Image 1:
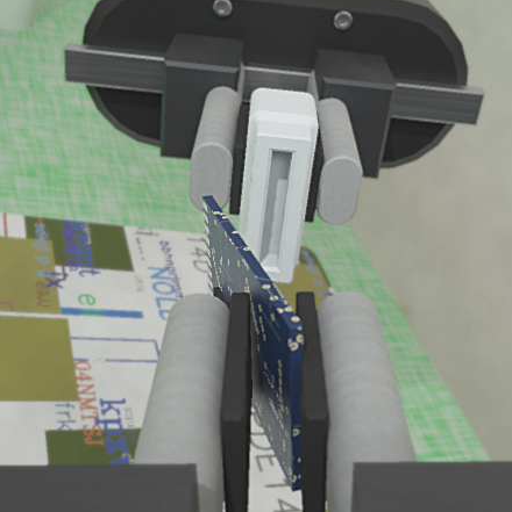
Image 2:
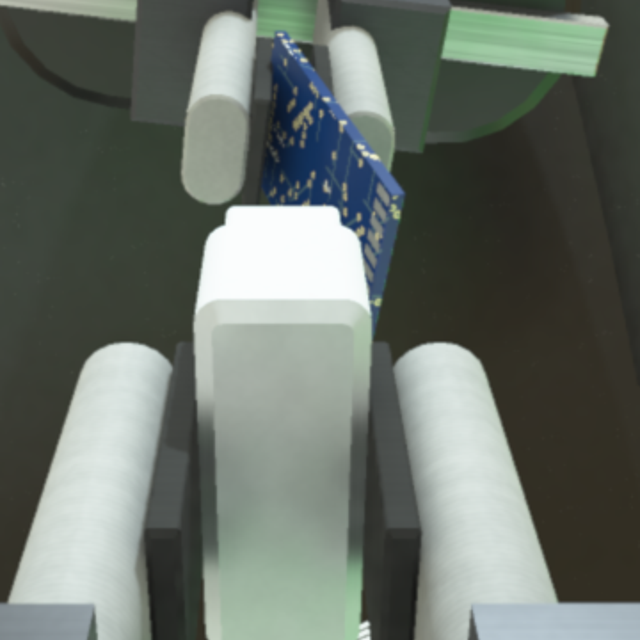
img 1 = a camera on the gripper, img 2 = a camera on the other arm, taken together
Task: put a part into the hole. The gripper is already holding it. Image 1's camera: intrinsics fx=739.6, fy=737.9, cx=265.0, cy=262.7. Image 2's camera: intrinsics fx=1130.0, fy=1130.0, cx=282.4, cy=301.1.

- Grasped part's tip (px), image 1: (210, 258)
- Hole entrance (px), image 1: (274, 213)
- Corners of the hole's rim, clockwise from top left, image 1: (272, 151), (292, 153), (277, 269), (258, 267)
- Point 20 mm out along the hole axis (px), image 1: (274, 265)
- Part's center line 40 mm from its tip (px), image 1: (277, 376)
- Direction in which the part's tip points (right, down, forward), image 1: [-0.27, -0.38, 0.88]
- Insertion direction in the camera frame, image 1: [0.01, -0.51, 0.86]
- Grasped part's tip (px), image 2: (379, 283)
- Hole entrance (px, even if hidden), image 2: (282, 355)
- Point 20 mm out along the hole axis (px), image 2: (282, 270)
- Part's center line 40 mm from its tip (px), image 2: (284, 129)
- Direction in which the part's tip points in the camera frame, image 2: [0.27, 0.56, -0.78]
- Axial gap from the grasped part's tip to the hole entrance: 18 mm
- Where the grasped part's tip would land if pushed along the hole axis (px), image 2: (393, 362)
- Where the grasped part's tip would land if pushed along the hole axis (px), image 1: (217, 211)

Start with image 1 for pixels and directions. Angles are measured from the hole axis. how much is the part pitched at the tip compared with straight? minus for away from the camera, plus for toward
-9°

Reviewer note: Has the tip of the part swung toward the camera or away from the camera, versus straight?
The tip has swung 9° away from the camera.

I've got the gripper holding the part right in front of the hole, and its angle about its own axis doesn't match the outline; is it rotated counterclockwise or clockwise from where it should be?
It's rotated 7° counterclockwise from where it should be.

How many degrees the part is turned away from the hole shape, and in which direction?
7° counterclockwise

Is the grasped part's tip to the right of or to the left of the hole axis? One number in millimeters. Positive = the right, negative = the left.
-11

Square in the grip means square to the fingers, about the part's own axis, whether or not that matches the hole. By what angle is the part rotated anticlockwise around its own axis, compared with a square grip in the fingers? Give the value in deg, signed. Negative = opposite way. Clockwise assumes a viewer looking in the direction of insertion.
1

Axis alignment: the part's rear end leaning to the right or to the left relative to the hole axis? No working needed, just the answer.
Right

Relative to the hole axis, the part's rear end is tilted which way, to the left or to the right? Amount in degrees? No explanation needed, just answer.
Right, 16°

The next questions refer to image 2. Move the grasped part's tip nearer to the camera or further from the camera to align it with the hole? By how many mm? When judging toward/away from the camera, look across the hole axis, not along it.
Nearer, 2 mm

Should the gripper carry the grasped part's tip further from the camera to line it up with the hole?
No
